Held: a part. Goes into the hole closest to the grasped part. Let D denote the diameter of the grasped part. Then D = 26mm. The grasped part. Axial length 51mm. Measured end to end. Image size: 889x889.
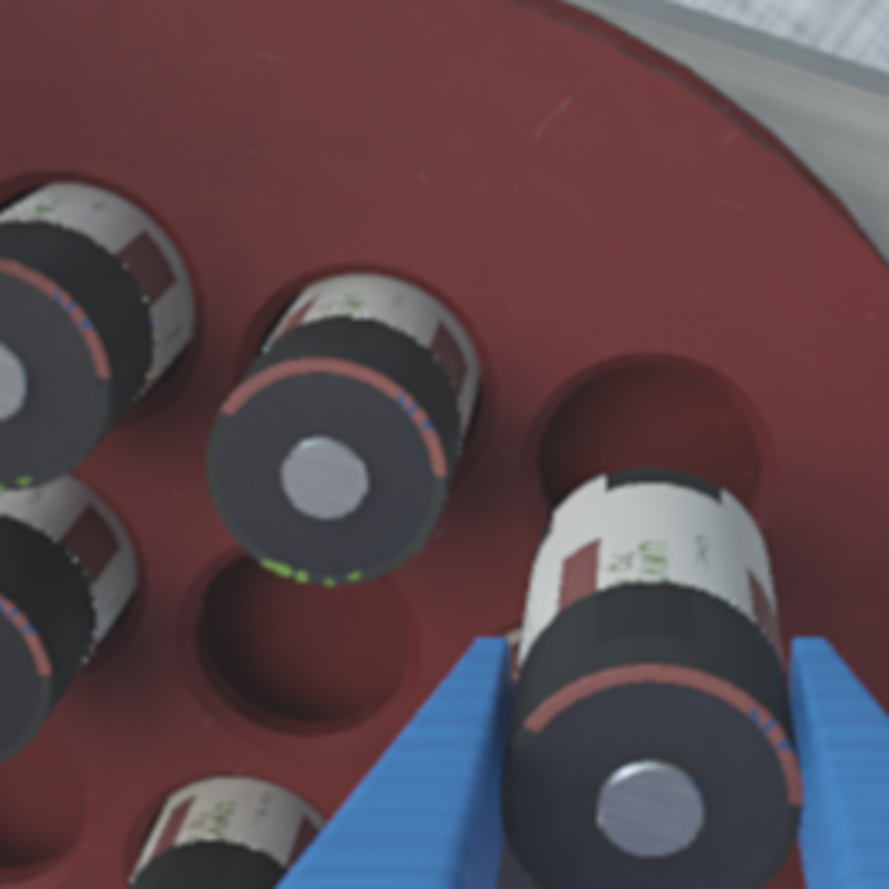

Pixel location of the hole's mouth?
(648, 477)
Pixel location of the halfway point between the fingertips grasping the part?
(651, 700)
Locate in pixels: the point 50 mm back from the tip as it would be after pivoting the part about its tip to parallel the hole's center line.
(655, 809)
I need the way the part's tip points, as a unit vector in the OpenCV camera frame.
[0.02, -0.40, 0.92]
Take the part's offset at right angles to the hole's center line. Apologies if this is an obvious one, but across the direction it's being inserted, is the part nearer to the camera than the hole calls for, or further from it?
further
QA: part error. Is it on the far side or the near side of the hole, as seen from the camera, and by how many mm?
Far side, 1.3 mm
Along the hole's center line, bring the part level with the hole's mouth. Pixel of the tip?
(649, 487)
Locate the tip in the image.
(651, 576)
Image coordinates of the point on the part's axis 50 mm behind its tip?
(651, 805)
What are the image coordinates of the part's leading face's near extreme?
(648, 466)
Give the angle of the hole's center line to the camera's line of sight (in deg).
20°
